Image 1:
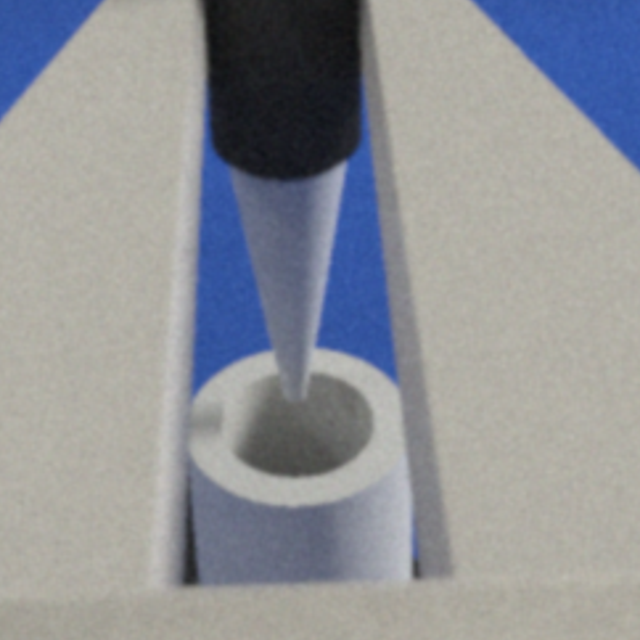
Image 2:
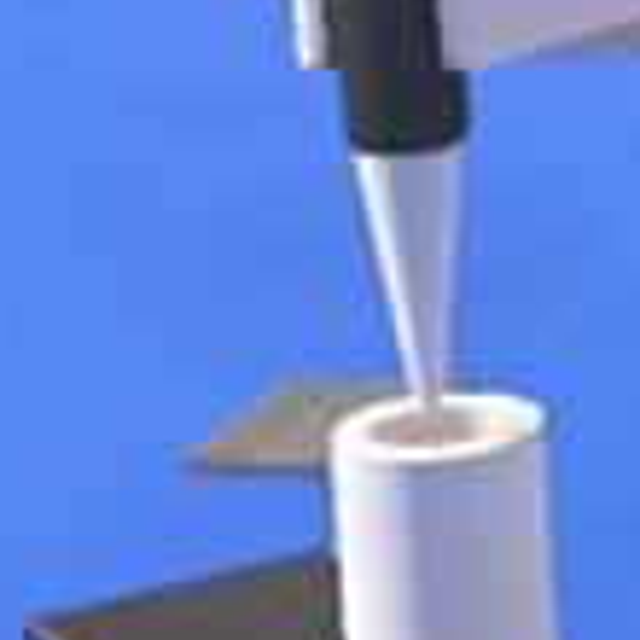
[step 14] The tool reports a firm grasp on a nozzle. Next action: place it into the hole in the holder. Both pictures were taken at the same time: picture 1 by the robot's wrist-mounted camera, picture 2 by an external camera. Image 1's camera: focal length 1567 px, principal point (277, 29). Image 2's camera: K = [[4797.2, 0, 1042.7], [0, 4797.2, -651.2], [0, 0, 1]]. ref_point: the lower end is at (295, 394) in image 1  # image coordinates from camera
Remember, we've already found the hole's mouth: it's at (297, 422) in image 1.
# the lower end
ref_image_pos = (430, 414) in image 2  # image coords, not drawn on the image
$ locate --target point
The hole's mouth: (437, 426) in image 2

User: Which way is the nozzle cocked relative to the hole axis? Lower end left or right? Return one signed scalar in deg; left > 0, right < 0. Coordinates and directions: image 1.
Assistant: 1

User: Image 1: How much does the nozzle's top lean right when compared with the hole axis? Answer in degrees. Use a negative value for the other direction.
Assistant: 1

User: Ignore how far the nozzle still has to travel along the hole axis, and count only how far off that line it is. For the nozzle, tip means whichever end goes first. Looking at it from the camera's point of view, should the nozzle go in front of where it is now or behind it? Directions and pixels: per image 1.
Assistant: front

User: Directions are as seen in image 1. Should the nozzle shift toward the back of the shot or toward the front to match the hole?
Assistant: Toward the front
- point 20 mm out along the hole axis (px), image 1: (289, 237)
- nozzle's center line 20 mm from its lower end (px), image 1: (288, 208)
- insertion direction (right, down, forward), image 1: [0.04, 0.88, 0.48]
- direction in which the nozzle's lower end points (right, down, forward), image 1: [0.03, 0.87, 0.48]
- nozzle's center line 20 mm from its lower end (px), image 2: (413, 208)
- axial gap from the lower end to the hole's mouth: 1.7 mm
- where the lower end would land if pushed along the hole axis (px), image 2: (431, 431)
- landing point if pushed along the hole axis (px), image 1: (295, 408)

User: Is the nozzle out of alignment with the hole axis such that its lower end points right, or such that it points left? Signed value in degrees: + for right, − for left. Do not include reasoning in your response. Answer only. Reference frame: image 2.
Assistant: 0
